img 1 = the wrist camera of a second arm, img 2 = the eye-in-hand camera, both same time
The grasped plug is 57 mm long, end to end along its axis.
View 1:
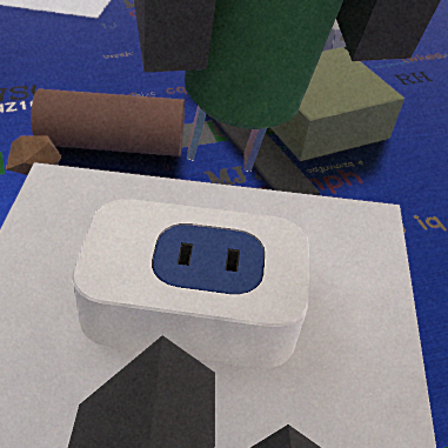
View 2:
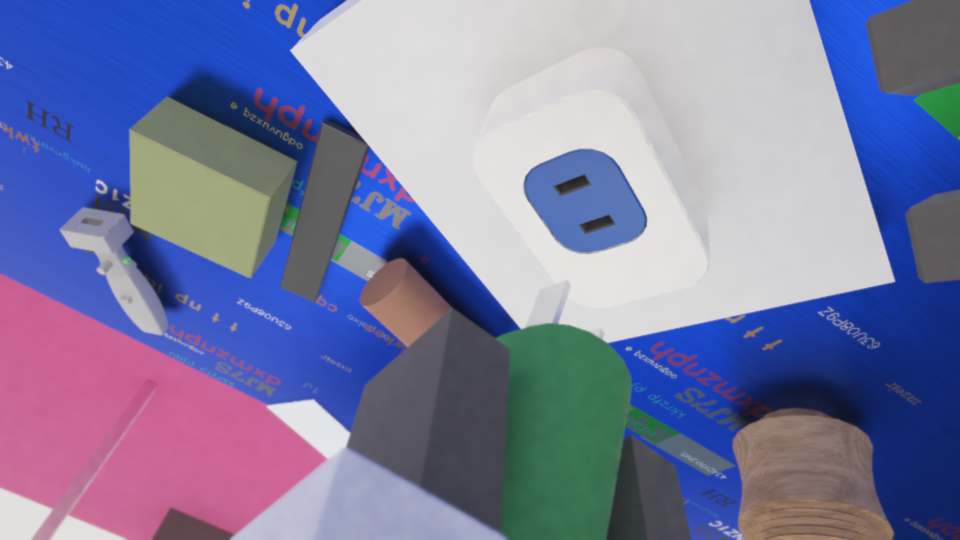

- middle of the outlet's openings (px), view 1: (208, 256)
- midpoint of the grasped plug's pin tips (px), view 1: (219, 157)
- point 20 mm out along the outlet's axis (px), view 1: (214, 199)
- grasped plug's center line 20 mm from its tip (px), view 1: (244, 75)
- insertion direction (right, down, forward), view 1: [-0.01, 0.65, 0.76]
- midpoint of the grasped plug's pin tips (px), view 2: (572, 310)
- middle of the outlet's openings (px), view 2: (584, 205)
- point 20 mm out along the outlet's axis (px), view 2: (575, 264)
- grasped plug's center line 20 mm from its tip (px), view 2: (549, 384)
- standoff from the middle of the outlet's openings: 33 mm
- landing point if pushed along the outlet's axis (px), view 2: (589, 203)
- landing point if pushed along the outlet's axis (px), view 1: (208, 260)

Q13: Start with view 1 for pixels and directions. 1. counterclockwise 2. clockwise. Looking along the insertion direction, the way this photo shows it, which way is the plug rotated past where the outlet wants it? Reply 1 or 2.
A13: 1

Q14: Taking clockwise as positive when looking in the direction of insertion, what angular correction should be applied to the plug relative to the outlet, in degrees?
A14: 5°

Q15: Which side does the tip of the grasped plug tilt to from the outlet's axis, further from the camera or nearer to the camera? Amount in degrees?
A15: 0 deg

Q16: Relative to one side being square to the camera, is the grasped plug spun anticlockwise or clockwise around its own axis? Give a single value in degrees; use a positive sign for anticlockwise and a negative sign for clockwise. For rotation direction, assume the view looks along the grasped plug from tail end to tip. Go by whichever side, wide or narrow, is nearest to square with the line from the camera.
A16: 10

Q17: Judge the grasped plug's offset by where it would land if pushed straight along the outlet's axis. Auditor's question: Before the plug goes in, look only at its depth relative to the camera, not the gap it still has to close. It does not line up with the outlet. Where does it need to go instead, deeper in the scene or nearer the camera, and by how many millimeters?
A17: Deeper in the scene, 1 mm

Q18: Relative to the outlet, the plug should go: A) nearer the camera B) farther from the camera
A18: B

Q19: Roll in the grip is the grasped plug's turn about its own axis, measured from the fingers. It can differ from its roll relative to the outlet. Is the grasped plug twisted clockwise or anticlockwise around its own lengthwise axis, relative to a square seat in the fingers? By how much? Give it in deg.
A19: 12 deg clockwise

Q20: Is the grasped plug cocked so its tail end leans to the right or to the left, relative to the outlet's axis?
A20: right

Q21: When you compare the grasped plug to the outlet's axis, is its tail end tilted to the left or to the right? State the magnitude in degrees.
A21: 9 deg right
